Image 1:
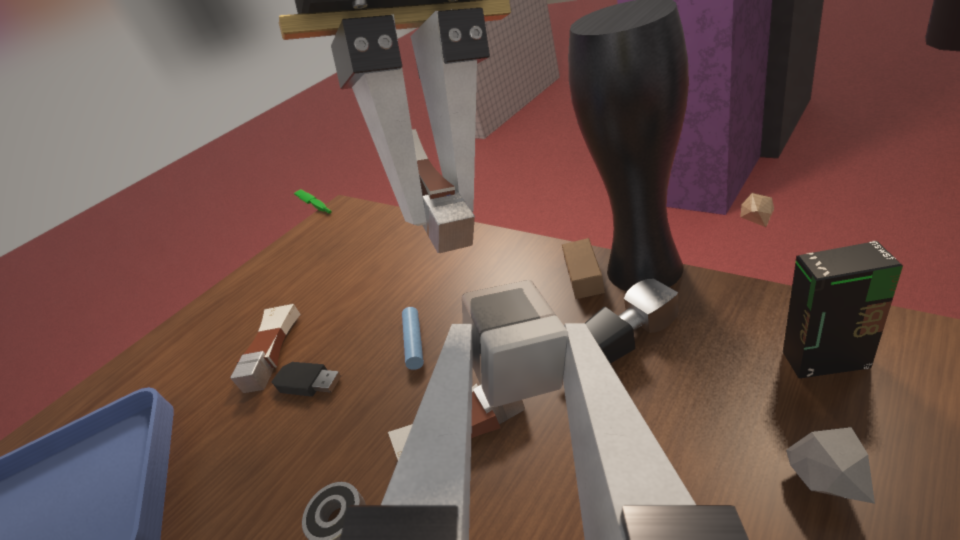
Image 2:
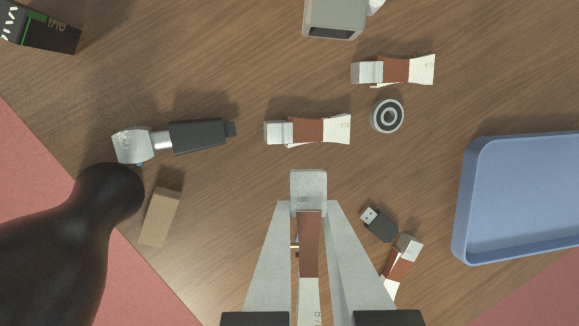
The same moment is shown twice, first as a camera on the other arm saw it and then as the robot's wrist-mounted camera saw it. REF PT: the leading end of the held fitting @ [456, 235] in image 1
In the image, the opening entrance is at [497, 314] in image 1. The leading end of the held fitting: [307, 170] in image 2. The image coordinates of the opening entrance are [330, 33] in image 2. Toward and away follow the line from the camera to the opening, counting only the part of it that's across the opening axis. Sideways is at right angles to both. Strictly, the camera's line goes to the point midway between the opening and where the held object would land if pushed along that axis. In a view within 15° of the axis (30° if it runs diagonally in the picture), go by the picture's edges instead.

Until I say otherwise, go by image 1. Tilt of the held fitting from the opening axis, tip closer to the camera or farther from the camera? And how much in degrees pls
11 degrees farther
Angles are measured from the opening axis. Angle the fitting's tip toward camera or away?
toward
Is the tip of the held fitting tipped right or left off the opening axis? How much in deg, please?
1 degree right
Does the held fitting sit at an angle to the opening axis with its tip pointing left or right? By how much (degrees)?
1 degree right
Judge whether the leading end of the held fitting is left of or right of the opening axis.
right
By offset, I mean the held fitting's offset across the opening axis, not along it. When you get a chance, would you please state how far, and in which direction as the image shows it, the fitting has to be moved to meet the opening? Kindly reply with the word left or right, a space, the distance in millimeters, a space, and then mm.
left 1.1 mm
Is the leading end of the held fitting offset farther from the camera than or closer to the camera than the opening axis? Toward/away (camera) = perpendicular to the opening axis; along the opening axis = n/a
farther
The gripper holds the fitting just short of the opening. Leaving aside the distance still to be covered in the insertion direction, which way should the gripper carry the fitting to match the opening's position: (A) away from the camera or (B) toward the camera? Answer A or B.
B
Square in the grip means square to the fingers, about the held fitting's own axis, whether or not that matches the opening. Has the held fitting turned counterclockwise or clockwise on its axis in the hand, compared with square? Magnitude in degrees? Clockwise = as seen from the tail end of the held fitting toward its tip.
1 degree counterclockwise
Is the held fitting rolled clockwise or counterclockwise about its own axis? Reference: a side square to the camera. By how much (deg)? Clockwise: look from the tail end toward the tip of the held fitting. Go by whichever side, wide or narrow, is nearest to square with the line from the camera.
25 degrees counterclockwise
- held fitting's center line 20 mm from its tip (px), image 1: [438, 205]
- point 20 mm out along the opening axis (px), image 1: [476, 276]
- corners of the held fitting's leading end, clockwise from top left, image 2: [290, 169], [322, 169], [326, 171], [290, 171]
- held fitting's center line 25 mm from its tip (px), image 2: [307, 229]
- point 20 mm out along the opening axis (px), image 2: [324, 88]
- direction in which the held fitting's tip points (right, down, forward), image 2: [-0.01, -1.00, -0.04]
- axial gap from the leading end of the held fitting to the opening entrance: 53.8 mm
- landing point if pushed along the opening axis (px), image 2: [321, 34]
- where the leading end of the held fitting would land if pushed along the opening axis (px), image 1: [506, 323]
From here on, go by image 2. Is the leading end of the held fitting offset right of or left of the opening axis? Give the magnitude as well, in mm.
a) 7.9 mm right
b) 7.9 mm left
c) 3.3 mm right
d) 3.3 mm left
d
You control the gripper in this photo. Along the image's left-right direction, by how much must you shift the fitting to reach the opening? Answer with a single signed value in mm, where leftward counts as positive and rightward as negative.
-3.3 mm
